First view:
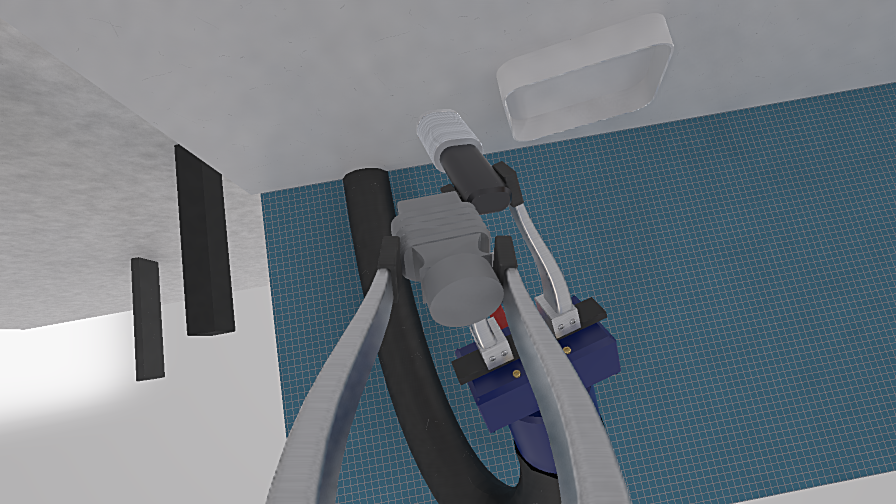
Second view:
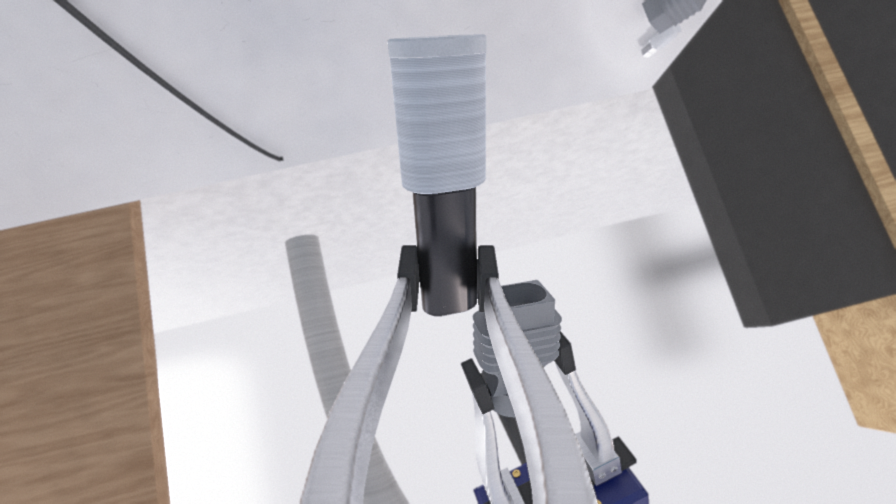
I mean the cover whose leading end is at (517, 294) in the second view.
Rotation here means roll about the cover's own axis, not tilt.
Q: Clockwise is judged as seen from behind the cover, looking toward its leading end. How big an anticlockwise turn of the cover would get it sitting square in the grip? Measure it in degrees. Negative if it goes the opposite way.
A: -3
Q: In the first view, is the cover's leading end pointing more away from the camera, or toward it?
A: Away
